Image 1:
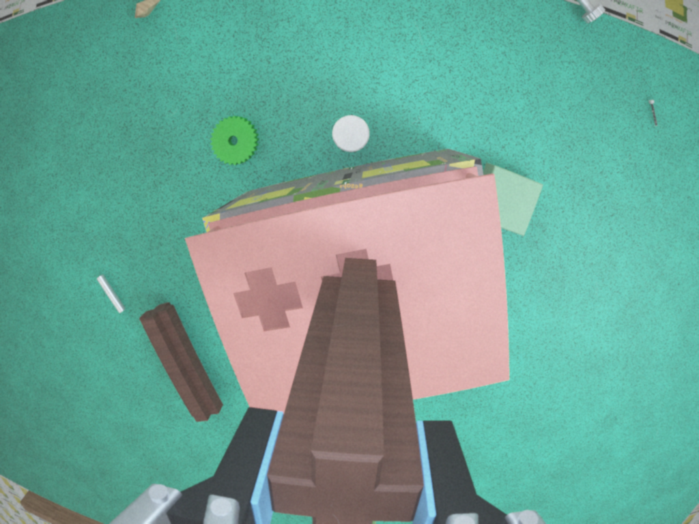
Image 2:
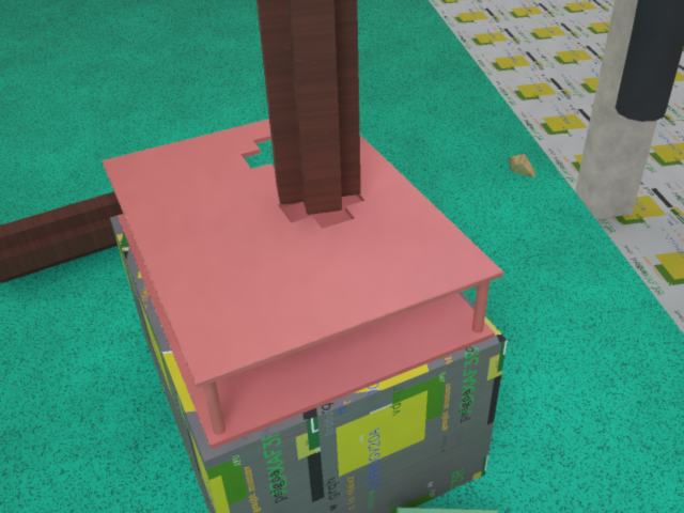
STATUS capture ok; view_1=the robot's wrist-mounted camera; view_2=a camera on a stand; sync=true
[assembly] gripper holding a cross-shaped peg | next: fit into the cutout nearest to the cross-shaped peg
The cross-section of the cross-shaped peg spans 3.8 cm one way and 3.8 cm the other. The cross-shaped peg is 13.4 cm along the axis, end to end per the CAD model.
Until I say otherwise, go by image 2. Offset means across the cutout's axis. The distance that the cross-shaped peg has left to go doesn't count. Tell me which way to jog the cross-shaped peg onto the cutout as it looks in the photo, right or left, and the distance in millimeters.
Right, 1.2 millimeters
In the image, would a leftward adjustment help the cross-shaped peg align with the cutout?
No
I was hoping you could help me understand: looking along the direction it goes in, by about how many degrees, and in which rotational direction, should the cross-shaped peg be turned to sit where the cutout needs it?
15° counterclockwise
